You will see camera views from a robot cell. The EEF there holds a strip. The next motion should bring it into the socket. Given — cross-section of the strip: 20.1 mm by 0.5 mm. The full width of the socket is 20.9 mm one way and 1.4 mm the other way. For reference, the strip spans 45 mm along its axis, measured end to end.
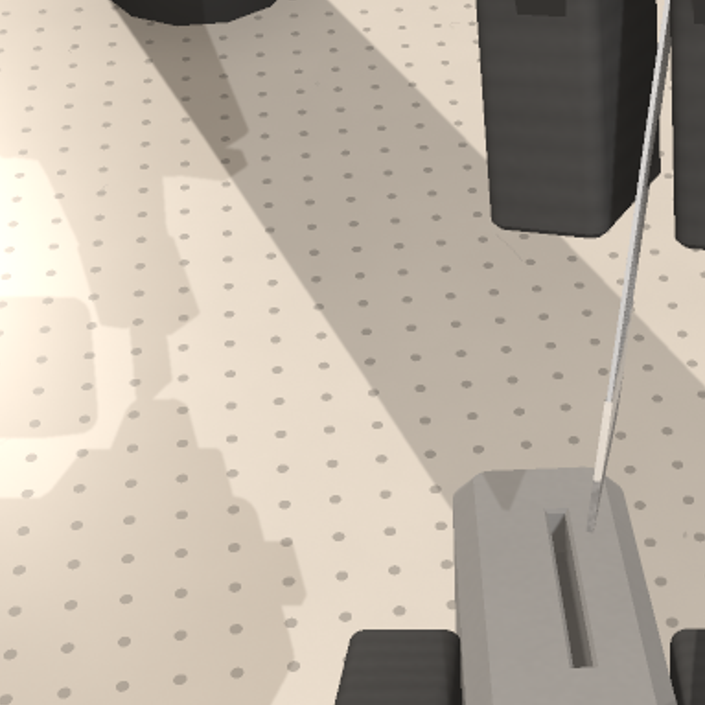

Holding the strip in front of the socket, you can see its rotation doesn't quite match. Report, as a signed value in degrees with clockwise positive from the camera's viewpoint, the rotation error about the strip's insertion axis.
+12 degrees
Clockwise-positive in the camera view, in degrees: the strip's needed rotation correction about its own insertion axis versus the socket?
-12°
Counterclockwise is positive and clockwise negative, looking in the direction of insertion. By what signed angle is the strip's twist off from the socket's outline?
-12°
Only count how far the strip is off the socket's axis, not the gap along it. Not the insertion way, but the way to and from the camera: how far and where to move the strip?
4 mm closer to the camera
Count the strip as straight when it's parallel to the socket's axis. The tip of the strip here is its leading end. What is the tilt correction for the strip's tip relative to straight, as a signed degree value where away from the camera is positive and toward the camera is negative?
+3°
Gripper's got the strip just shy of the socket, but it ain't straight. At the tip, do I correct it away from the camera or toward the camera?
Away
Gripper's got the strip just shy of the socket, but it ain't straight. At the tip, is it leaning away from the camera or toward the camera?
Toward
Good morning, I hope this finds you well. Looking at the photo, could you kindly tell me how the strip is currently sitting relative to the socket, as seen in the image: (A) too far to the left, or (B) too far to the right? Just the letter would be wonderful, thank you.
B
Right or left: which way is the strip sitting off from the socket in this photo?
right
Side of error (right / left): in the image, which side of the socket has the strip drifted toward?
Right
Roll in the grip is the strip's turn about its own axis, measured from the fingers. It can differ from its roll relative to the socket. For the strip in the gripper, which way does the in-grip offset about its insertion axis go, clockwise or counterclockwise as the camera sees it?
counterclockwise
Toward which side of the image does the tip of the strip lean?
Left
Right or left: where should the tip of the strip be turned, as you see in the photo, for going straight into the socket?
right
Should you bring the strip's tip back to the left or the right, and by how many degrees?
The right, 7°
